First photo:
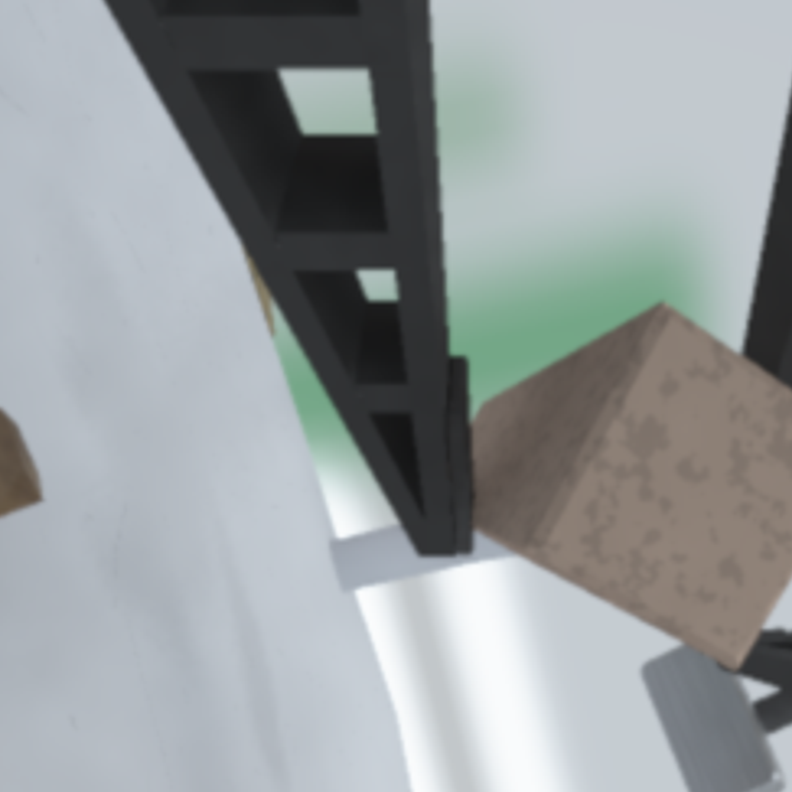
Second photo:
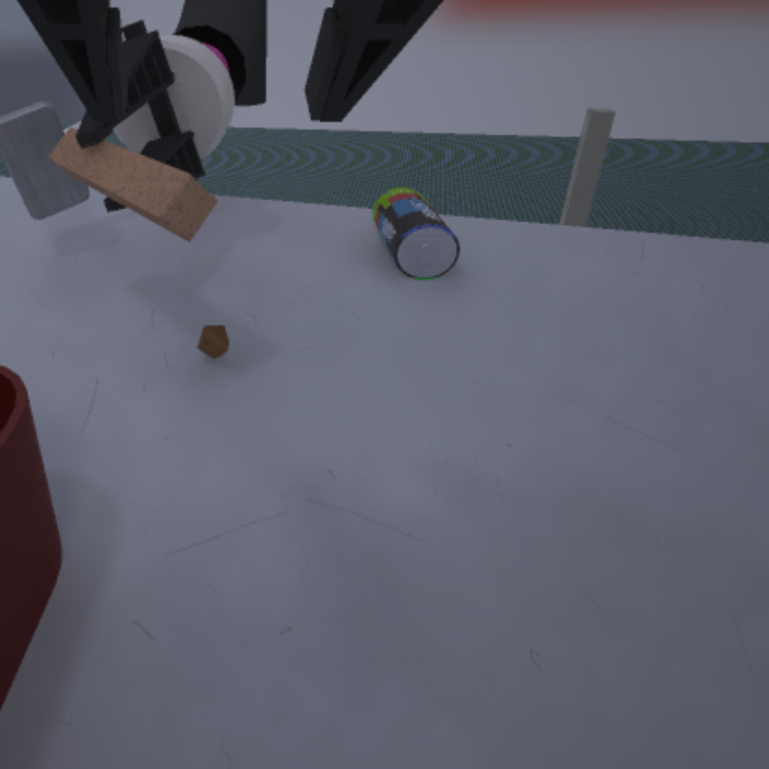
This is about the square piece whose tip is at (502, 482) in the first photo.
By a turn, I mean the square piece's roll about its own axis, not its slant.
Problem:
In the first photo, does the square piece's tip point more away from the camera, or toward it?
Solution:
Away
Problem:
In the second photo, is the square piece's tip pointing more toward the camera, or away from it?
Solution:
Toward
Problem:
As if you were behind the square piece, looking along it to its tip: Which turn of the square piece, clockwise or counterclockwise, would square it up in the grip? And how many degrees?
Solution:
30° counterclockwise
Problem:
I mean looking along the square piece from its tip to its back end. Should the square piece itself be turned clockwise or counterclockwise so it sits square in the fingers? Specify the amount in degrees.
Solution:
30° clockwise
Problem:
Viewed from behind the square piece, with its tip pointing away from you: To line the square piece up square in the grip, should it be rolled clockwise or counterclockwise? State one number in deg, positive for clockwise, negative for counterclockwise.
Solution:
-30
